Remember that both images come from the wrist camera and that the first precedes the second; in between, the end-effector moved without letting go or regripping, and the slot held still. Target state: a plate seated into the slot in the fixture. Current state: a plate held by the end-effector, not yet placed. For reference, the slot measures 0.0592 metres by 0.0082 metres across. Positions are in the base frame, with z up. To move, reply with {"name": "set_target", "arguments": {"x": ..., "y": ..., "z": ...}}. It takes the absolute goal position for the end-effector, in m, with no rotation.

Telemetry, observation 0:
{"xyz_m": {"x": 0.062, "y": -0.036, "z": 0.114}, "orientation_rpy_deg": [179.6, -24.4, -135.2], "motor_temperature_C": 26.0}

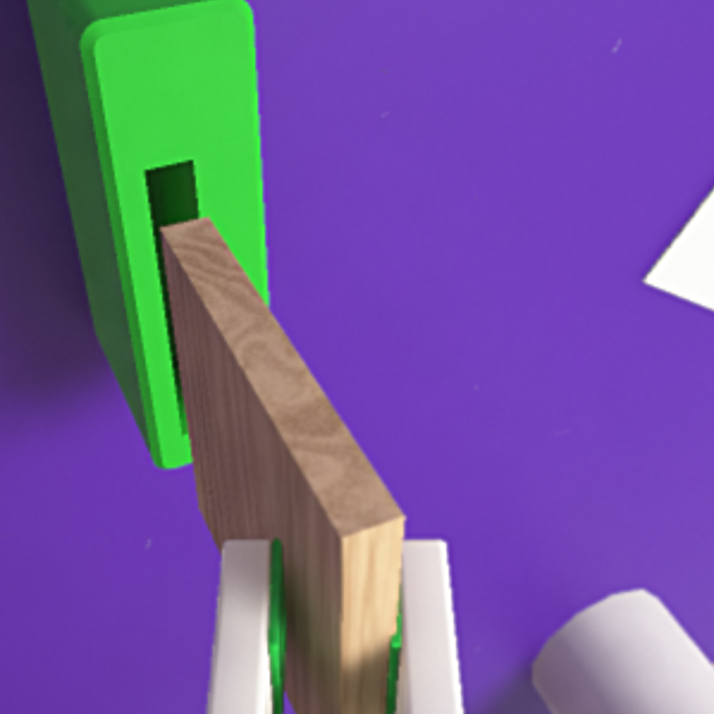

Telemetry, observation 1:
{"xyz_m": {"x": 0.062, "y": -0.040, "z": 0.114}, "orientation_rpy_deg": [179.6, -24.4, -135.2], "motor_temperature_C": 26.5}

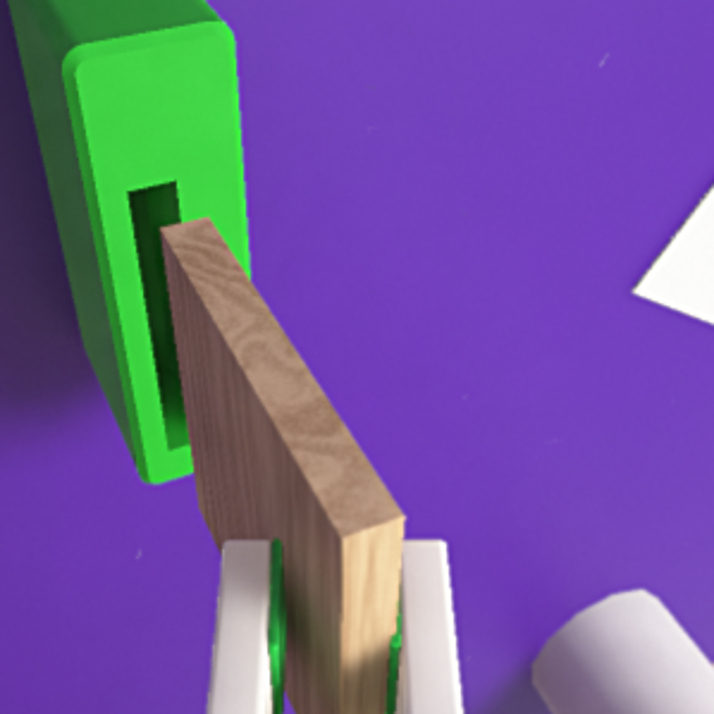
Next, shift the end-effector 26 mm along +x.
{"name": "set_target", "arguments": {"x": 0.088, "y": -0.040, "z": 0.114}}
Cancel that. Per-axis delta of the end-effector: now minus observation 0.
{"x": 0.000, "y": -0.004, "z": 0.000}
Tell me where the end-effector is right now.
{"x": 0.062, "y": -0.040, "z": 0.114}
